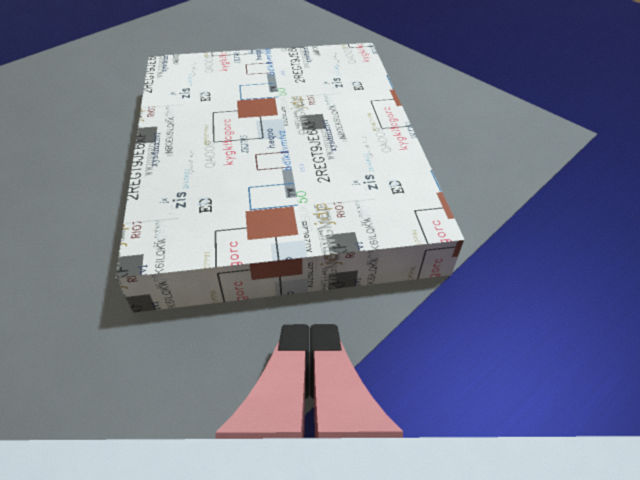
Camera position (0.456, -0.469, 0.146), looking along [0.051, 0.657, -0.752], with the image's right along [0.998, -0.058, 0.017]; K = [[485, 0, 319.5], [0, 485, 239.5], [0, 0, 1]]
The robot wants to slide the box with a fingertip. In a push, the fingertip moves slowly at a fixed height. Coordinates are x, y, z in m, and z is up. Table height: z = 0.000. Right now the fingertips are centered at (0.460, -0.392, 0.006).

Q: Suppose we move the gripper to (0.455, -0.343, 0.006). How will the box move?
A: It slides along with almost no turn.
